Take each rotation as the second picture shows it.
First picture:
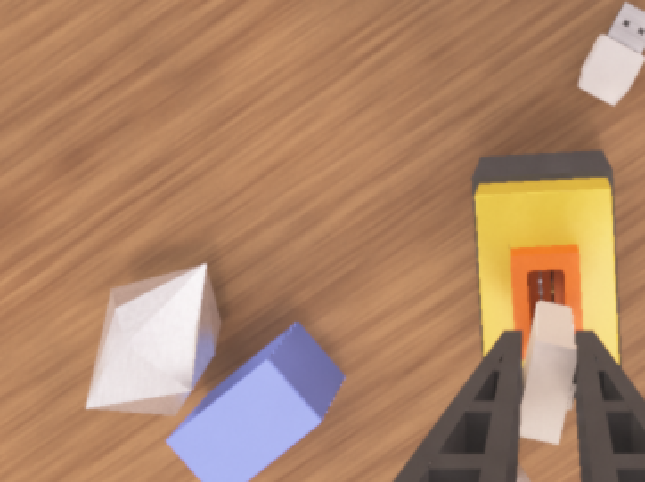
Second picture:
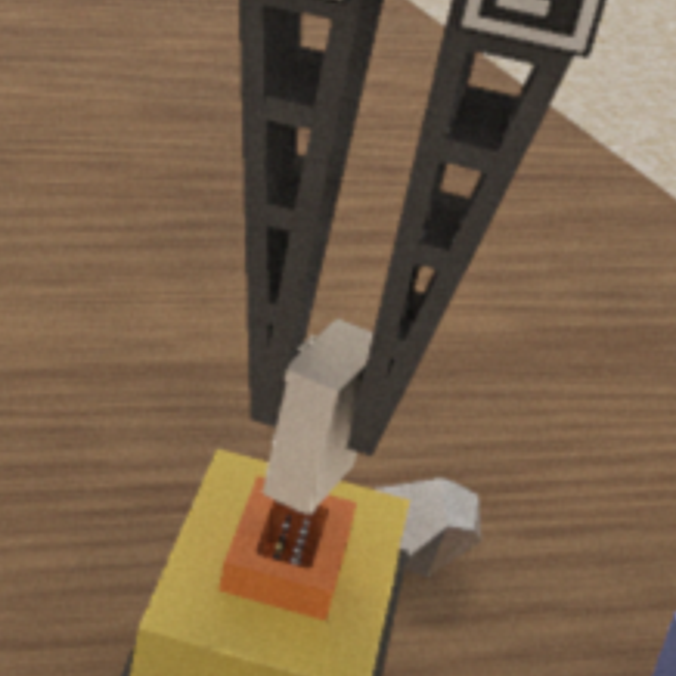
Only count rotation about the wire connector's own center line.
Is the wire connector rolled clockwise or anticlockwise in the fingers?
Clockwise

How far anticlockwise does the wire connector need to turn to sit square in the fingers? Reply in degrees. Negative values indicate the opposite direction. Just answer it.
12

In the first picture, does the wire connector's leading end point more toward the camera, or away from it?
Away
